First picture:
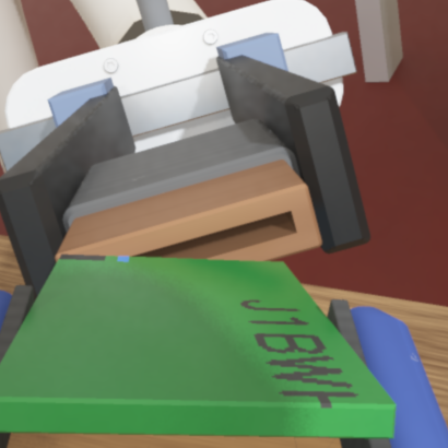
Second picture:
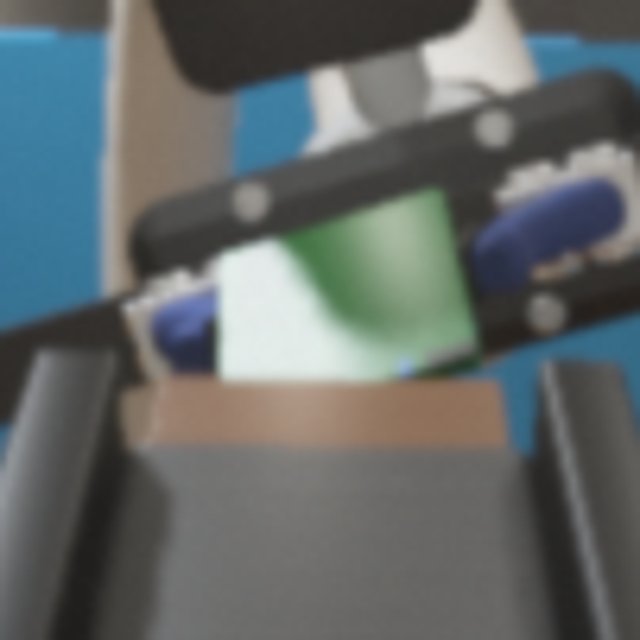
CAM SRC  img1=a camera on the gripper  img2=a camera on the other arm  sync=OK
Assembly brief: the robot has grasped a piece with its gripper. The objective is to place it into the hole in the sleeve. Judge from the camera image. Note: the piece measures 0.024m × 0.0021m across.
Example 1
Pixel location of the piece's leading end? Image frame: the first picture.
[173, 267]

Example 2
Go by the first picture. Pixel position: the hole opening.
[189, 251]

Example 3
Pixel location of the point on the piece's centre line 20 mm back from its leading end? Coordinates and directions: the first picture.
[182, 338]

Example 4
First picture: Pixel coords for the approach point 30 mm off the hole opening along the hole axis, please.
[203, 411]

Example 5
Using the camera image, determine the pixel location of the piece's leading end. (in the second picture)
[351, 400]

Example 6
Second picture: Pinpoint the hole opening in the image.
[329, 415]

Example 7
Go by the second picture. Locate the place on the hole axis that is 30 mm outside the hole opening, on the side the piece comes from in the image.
[331, 274]

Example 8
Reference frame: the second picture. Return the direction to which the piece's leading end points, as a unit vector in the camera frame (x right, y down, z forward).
[0.08, 0.59, -0.81]

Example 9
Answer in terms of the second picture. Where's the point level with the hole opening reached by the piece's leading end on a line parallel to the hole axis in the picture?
[352, 416]

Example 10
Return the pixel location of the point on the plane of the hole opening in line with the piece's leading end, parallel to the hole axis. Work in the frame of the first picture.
[173, 257]

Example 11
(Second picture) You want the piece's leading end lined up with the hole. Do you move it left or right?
left

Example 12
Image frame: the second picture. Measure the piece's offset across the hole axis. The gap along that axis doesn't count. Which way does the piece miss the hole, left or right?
right

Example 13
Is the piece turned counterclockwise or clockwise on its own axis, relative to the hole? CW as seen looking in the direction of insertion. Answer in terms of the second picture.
clockwise

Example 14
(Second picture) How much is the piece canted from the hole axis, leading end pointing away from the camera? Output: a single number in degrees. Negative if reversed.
5

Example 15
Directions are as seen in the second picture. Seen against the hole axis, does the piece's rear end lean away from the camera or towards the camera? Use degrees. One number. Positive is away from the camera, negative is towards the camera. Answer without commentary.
-5

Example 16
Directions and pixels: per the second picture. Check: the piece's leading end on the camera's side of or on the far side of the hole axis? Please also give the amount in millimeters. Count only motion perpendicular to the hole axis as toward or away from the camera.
far side, 0.1 mm

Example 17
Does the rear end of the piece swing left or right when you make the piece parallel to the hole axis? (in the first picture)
left

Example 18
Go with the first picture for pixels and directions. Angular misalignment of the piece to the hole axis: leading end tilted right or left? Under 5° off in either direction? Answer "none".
none

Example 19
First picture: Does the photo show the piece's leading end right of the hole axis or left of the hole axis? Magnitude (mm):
left, 1.9 mm
